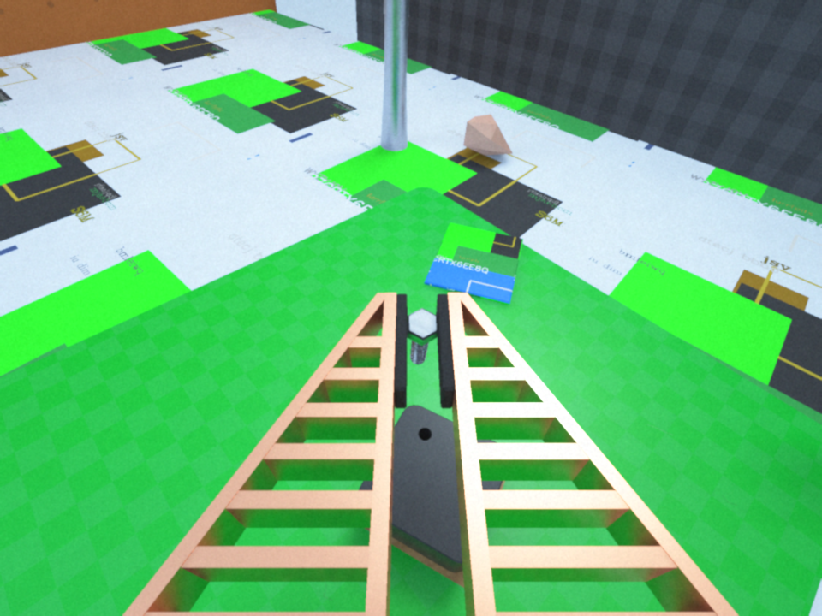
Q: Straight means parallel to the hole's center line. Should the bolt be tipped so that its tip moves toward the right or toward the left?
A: Its tip should move toward the right.
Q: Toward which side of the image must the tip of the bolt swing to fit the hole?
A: Right
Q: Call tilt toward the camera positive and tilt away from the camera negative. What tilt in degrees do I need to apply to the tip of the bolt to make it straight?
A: +13.7°
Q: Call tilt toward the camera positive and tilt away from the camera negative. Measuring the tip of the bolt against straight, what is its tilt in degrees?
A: -13.7°
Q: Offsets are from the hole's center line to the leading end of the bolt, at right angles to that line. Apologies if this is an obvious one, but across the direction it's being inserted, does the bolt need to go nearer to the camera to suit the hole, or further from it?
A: nearer
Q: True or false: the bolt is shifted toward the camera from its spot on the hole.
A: False
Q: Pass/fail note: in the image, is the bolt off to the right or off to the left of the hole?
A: Off to the left
